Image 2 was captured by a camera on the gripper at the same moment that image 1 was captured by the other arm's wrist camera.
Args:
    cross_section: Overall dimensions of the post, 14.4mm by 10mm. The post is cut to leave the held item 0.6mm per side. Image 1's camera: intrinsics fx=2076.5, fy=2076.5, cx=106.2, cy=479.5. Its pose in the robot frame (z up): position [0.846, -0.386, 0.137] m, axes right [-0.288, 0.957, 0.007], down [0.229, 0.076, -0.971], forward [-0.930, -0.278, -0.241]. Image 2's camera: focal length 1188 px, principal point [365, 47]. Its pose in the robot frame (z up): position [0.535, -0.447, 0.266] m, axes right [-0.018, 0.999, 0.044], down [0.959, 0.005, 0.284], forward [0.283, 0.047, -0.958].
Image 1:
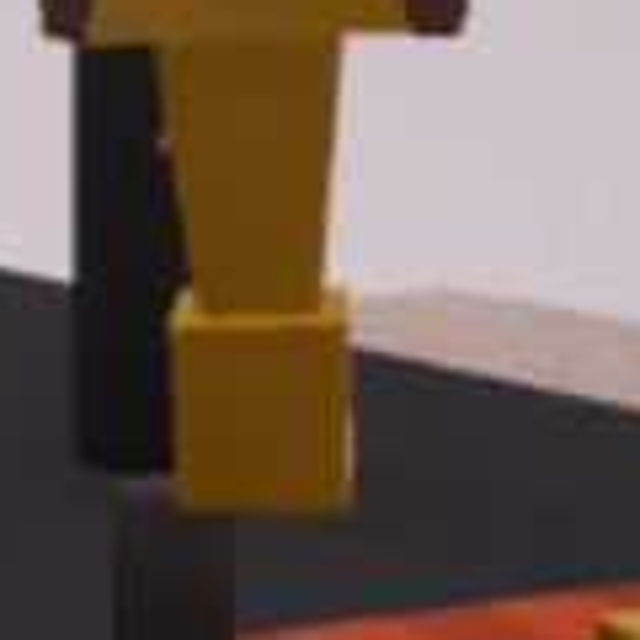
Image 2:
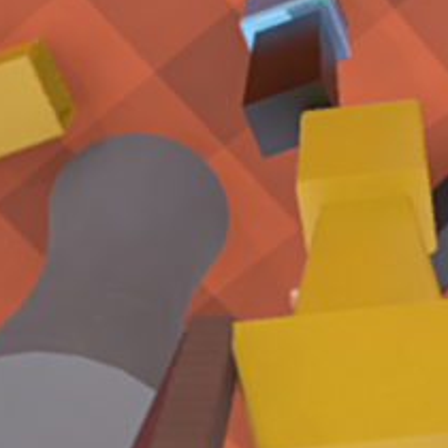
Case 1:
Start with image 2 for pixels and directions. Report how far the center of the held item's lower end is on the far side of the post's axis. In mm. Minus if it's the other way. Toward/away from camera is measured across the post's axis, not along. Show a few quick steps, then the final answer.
Image 2: leading end at [365, 144], post at [291, 119]
Image 1: leading end at [266, 487], post at [174, 485]
Let g be the gap along the axis, d the offset away from image 2's camera, and s the offset to the right in image 2
s ≈ 12.3 mm
In image 2 it looks 3.7 mm out along the axis: 0.34 g + 0.94 d - 0.08 s = 3.7
In image 1 it looks -0.1 mm out along the axis: 0.97 g - 0.24 d - 0.05 s = -0.1
Solving: g = 1.6 mm, d = 4.4 mm
So: 4.4
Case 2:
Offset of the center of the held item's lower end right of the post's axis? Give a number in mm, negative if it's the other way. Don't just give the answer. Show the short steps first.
Leading end at [365, 144], post at [291, 119]
Gap along the axis ≈ 1.6 mm
Pushed straight on, it lands at [364, 141]
Its miss has a component of 72.0 px right
Scale that way ≈ 5.85 px/mm
Offset = 72.0 / 5.85 = 12.3 mm
So: 12.3
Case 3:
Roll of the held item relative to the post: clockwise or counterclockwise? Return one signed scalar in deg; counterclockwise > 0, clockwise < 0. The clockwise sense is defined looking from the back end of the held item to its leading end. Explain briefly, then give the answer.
Across its leading end, its midline runs from [307, 151] to [423, 137]
Matched to the post, that would run from [310, 161] to [420, 127]
So it's rolled about 12° clockwise
So: -12
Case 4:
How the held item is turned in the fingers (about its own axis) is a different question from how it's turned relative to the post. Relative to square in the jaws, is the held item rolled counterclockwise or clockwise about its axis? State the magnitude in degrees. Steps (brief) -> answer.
Across its leading end, its midline runs from [307, 151] to [423, 137]
Square in the fingers, that would run from [306, 145] to [423, 144]
So it's rolled about 7° counterclockwise
So: 7° counterclockwise
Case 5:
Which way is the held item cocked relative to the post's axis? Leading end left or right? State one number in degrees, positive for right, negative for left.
2
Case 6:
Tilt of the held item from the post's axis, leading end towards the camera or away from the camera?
Towards
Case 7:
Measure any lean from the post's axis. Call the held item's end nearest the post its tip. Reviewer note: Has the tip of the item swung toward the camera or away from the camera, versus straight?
The tip has swung 8° toward the camera.
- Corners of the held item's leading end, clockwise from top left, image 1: [190, 464], [351, 463], [347, 512], [176, 512]
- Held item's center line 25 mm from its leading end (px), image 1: [259, 288]
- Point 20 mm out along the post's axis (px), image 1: [176, 326]
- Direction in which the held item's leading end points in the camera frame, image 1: [0.06, 0.93, 0.36]
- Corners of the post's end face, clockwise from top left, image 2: [241, 107], [321, 79], [341, 131], [262, 159]
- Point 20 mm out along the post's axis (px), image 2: [289, 163]
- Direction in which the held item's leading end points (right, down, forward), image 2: [-0.01, -0.42, 0.91]
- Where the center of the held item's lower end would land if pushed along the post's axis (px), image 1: [266, 500]
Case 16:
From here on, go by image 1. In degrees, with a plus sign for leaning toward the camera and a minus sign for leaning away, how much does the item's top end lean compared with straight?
+8°
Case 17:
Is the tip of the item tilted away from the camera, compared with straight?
Yes
